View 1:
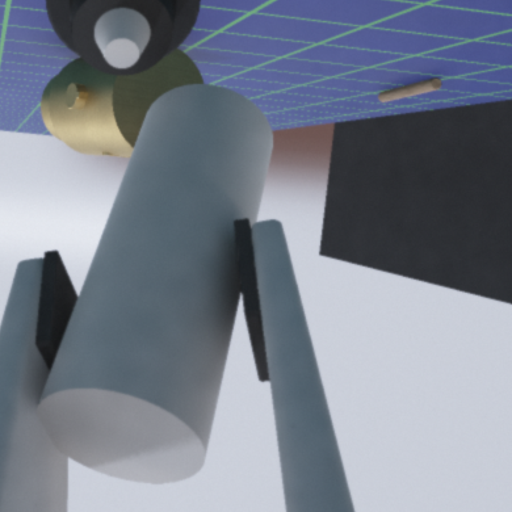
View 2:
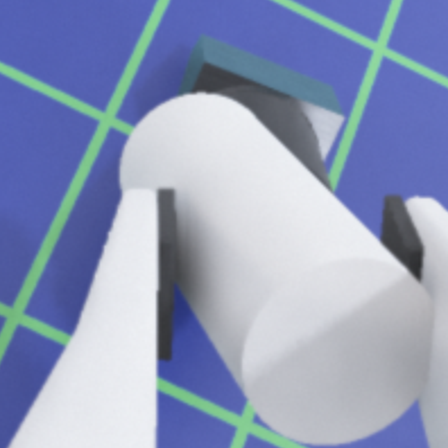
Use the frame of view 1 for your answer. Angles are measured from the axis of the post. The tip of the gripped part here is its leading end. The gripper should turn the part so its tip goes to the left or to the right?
So the tip goes to the left.
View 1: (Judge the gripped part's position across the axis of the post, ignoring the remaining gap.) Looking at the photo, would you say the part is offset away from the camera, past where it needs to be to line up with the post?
Yes
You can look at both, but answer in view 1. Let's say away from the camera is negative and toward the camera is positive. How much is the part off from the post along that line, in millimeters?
-12.8 mm
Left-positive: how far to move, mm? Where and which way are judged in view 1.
11.5 mm
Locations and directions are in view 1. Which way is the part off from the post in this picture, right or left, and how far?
Right, 11.5 mm
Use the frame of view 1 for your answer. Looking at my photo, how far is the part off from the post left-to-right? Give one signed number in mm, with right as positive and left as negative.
+11.5 mm
